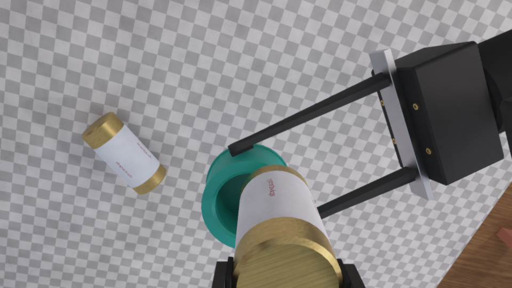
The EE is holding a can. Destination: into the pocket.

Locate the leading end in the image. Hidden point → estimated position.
(274,196)
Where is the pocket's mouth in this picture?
(249,207)
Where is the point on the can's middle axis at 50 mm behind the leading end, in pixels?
(280,235)
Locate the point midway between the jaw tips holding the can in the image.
(284,270)
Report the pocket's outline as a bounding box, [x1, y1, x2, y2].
[214, 174, 283, 238]
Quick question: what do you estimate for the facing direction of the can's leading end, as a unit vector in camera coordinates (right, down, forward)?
[0.00, -0.24, 0.97]
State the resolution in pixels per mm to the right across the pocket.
1.5
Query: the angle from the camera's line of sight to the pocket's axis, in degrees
23°
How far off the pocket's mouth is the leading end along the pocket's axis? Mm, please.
11 mm
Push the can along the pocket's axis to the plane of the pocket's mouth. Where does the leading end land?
(273,190)
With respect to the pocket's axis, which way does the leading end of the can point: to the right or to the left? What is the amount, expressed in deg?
Right, 1°
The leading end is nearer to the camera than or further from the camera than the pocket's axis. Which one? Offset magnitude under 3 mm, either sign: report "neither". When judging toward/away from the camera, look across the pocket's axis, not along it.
Nearer
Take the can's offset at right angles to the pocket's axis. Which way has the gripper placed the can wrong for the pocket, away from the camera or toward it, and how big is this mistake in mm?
Toward the camera, 10 mm.
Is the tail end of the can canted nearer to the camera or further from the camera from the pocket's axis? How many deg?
Further, 1°
